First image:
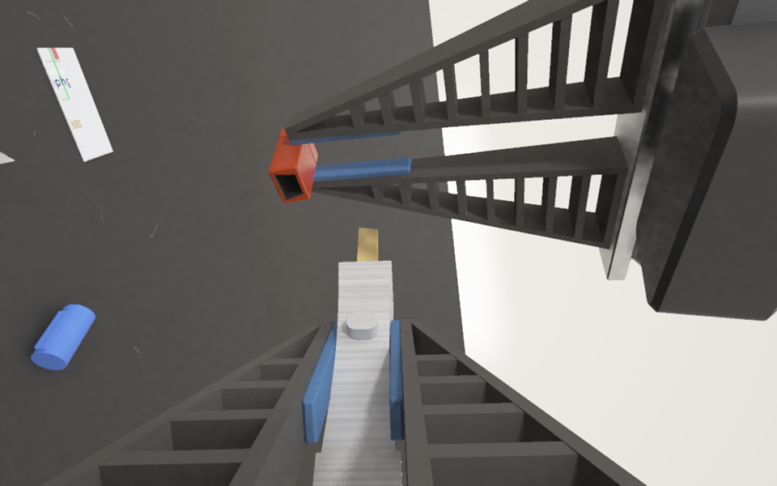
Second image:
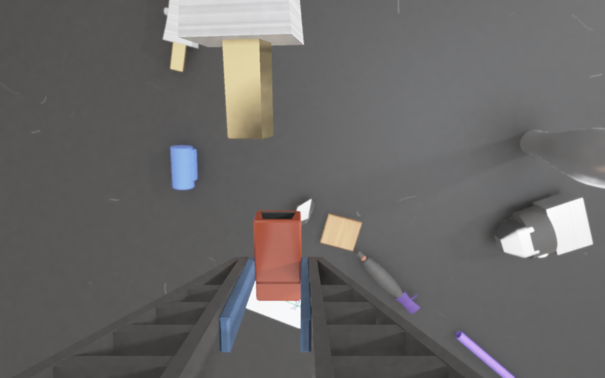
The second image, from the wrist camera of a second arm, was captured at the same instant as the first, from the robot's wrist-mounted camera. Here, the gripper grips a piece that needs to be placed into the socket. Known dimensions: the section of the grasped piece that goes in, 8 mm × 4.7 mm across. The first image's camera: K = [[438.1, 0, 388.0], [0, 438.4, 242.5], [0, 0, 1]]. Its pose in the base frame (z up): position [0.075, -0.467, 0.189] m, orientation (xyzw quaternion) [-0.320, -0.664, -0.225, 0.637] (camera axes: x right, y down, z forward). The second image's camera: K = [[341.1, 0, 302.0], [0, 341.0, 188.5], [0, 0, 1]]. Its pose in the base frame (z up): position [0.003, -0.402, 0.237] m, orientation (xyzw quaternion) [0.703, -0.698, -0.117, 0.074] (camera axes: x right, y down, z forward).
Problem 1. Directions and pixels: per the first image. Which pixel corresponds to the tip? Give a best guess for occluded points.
(369, 238)
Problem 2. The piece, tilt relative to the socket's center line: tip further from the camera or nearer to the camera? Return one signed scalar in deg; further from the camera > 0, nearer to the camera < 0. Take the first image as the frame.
0.0
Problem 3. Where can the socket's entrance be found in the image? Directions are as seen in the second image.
(277, 215)
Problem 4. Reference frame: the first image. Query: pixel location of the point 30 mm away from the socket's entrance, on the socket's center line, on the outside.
(271, 261)
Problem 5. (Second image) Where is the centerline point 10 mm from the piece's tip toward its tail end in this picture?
(246, 80)
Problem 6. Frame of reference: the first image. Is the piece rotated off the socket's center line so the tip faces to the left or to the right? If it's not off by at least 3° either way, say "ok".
ok
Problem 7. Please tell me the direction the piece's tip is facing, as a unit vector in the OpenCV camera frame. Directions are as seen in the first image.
[-0.01, -0.71, 0.70]
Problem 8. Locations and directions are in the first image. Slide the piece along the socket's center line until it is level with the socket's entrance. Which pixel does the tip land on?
(370, 181)
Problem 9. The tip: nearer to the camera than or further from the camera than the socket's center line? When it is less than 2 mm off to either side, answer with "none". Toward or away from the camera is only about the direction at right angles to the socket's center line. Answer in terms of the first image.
nearer
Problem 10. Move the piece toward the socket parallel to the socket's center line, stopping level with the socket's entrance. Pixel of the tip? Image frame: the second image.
(253, 255)
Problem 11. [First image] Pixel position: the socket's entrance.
(289, 186)
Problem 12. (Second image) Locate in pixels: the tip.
(249, 137)
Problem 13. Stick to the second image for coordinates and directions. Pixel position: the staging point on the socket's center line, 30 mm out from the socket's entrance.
(275, 100)
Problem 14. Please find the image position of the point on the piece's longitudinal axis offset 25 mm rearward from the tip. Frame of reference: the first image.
(367, 319)
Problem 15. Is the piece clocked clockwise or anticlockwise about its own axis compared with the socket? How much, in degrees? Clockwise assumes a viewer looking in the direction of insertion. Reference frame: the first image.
9.5° clockwise
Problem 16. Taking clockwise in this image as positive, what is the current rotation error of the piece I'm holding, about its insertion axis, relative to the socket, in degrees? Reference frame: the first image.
+9.5°
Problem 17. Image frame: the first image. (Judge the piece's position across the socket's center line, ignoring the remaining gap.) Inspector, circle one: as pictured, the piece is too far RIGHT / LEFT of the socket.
Right
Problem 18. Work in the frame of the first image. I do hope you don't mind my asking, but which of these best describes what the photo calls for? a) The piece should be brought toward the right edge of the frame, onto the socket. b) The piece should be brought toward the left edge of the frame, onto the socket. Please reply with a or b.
b
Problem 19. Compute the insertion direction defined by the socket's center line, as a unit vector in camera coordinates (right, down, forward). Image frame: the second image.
[0.00, 0.97, 0.26]
